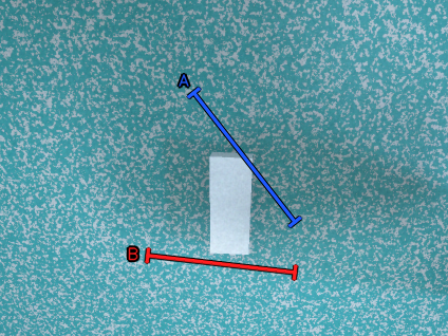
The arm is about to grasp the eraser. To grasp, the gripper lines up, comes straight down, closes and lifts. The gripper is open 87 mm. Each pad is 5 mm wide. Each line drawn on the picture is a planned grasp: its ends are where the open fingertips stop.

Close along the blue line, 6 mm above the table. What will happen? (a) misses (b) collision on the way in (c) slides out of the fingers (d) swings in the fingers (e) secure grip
c
